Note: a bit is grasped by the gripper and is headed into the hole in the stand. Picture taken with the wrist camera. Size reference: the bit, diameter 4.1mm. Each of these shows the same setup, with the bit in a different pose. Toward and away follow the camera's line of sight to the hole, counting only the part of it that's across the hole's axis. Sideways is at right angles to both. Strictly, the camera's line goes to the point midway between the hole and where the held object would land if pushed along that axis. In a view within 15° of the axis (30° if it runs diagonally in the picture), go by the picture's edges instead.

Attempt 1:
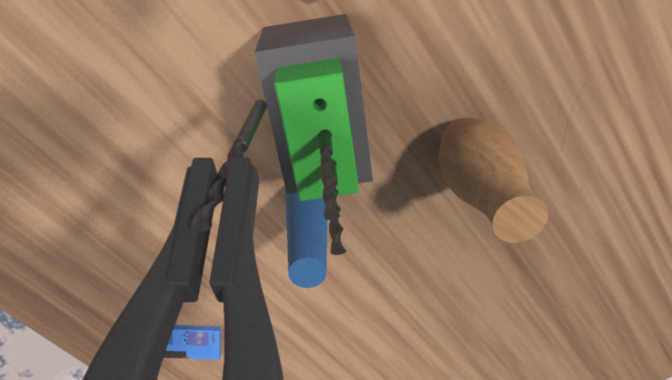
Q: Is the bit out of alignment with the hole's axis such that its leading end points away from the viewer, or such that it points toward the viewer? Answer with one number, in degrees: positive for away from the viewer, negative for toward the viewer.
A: -3
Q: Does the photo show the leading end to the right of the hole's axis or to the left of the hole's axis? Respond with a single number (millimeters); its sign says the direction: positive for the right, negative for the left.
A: -19
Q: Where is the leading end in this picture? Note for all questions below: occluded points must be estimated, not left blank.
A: (260, 105)
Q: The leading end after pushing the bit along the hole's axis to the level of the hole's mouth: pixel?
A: (260, 104)

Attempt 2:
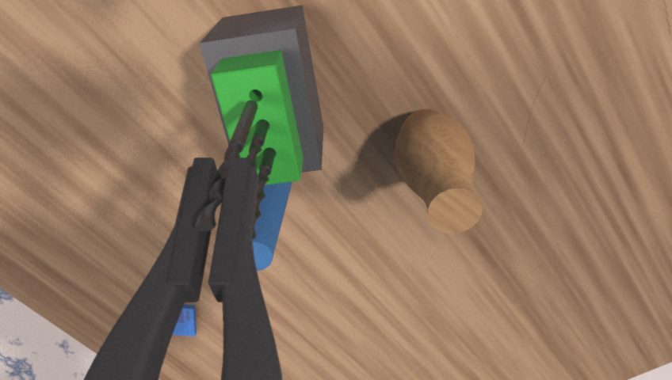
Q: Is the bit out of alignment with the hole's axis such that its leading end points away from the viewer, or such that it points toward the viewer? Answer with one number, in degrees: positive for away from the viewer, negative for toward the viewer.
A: 0
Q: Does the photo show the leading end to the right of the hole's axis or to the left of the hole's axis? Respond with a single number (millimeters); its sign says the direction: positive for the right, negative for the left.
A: 0
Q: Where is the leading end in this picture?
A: (251, 105)
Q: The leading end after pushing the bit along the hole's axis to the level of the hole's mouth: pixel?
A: (255, 96)

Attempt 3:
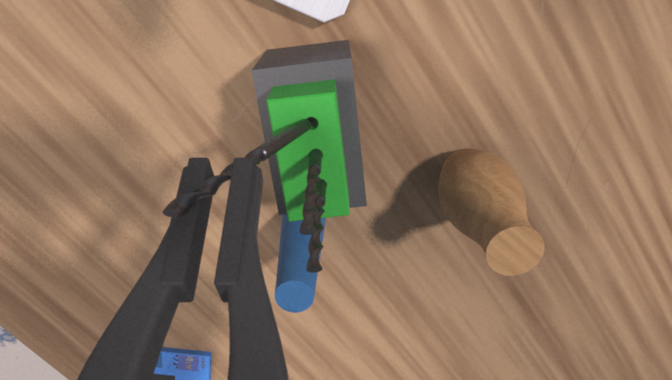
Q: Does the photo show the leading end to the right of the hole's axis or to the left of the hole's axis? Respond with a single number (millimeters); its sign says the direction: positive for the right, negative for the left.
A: -2
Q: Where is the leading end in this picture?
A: (305, 124)
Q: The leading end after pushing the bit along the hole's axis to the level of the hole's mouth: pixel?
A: (305, 123)

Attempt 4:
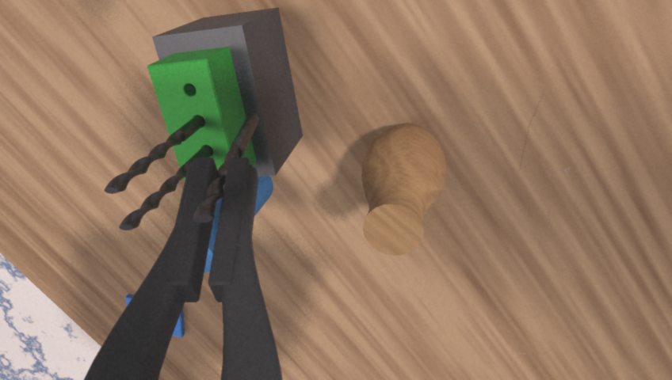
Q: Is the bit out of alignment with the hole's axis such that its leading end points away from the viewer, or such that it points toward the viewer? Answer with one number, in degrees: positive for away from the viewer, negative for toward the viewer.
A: 11
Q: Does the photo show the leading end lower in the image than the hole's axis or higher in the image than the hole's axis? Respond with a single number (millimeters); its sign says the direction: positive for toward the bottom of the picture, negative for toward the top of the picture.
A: 19
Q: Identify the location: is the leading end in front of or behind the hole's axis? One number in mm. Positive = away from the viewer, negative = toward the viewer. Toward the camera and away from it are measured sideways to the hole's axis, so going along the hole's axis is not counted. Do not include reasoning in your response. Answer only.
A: -13
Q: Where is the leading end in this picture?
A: (253, 118)
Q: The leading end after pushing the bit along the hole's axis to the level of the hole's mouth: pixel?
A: (255, 116)

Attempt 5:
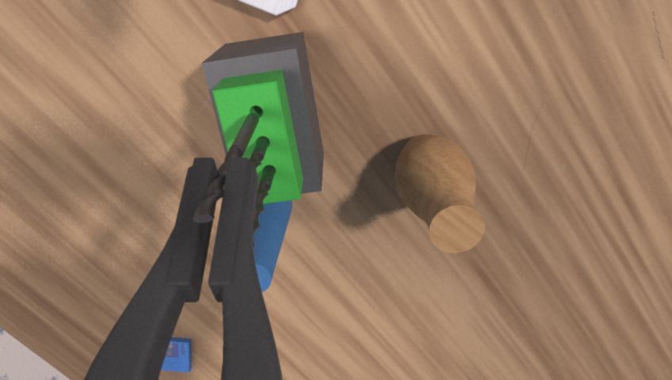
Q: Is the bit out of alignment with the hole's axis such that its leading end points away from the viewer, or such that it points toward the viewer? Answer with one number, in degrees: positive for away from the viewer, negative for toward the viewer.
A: 0
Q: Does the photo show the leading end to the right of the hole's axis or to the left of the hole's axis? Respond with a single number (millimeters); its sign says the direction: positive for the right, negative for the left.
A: 0
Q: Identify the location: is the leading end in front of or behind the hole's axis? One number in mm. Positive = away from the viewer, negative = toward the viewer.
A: 0
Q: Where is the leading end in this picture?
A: (253, 118)
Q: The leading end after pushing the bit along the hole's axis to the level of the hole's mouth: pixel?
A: (256, 112)

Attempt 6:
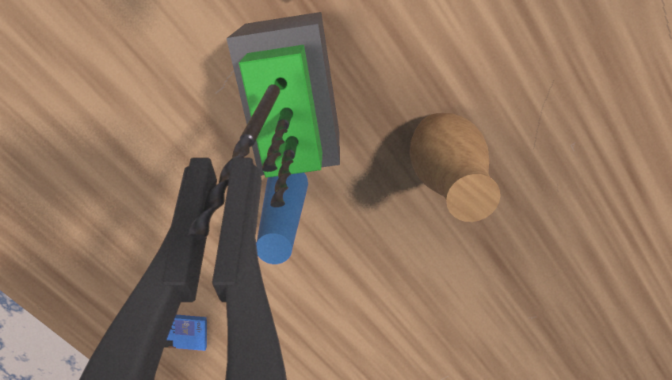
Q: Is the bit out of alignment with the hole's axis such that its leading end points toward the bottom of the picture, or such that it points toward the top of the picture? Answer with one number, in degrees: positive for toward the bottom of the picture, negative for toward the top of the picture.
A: -13
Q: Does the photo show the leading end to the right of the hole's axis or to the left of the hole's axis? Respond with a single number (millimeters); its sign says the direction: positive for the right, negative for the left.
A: 0
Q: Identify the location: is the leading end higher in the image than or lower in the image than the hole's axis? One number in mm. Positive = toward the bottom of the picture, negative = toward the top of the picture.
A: -3
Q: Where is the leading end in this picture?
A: (274, 89)
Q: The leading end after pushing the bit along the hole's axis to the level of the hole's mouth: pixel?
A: (280, 76)

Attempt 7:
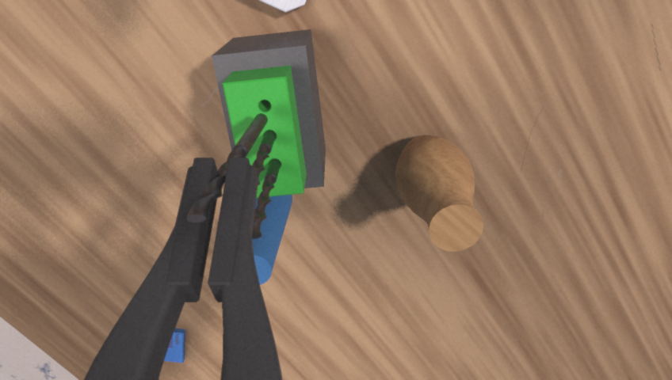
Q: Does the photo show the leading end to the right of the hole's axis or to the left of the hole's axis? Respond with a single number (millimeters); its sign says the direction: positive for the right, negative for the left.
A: 1
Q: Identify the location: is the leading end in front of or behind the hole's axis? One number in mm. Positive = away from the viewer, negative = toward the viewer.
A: 1
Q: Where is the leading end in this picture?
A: (261, 119)
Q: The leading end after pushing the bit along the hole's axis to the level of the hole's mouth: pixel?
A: (266, 109)
